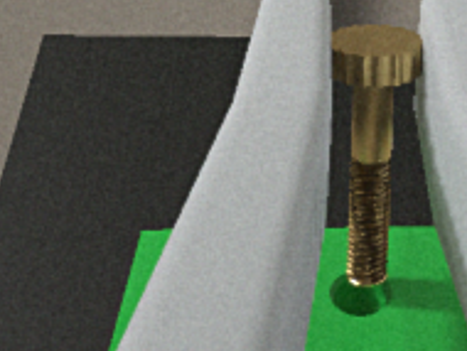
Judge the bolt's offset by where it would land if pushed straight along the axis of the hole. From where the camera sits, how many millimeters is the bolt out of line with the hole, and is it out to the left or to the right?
0.8 mm, to the right
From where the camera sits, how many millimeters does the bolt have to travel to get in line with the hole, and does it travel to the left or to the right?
0.8 mm, to the left
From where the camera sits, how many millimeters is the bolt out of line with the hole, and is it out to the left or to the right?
0.8 mm, to the right
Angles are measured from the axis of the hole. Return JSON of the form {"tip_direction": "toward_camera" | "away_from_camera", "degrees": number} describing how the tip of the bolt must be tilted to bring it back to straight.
{"tip_direction": "away_from_camera", "degrees": 10}
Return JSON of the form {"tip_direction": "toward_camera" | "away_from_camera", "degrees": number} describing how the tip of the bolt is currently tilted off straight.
{"tip_direction": "toward_camera", "degrees": 10}
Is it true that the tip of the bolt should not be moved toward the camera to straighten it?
Yes
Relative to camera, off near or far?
Far
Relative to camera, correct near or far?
Near
